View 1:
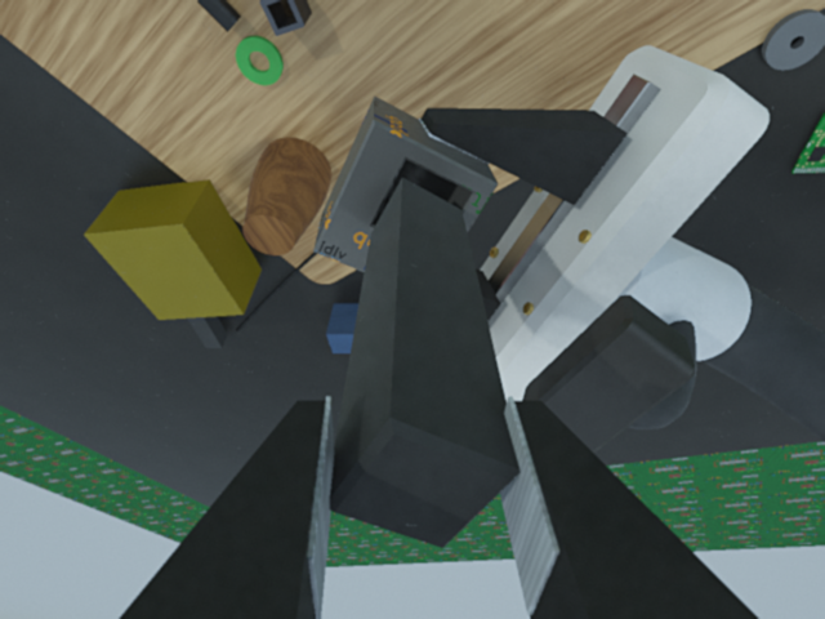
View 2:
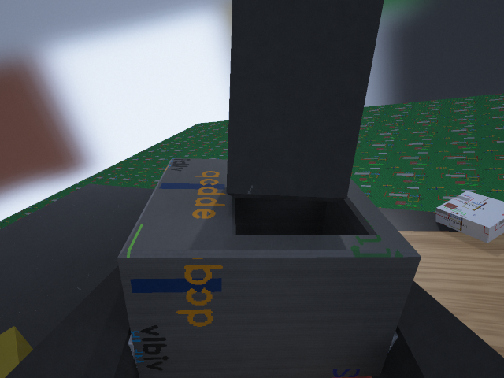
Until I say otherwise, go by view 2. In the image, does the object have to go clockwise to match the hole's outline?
No.
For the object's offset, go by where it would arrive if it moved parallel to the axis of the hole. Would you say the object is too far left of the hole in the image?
Yes
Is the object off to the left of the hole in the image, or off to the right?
It's off to the left.
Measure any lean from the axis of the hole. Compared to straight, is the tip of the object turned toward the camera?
Yes
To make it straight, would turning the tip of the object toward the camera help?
No
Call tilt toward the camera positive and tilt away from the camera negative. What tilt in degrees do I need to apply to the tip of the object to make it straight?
-4°
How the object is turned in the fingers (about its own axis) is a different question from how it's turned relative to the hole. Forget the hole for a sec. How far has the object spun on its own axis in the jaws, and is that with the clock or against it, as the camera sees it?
26 degrees with the clock
